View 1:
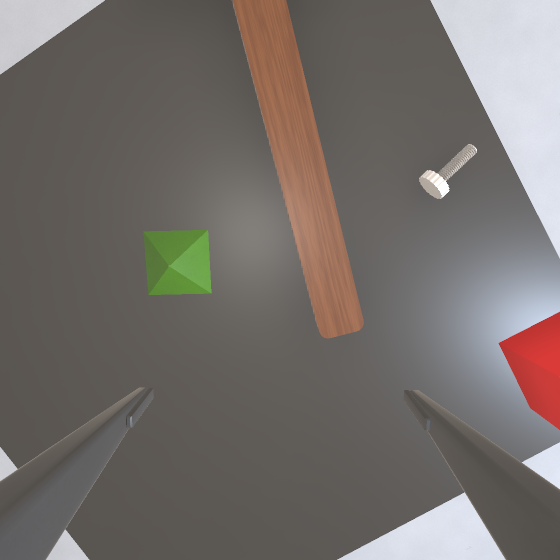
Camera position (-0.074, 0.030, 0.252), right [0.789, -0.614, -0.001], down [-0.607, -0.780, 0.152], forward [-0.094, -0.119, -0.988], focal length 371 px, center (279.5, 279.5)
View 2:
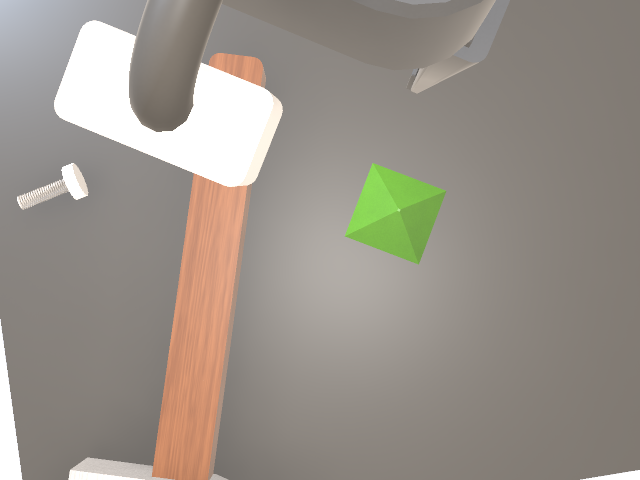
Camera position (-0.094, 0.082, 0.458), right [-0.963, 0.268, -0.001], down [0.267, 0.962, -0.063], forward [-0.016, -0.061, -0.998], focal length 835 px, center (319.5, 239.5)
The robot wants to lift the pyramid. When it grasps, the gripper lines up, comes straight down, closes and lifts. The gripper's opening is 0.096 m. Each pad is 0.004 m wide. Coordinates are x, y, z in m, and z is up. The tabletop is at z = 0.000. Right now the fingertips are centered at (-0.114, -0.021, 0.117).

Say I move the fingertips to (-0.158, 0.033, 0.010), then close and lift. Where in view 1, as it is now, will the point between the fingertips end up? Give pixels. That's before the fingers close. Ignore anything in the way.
(178, 298)

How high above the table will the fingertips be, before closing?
0.010 m

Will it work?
No
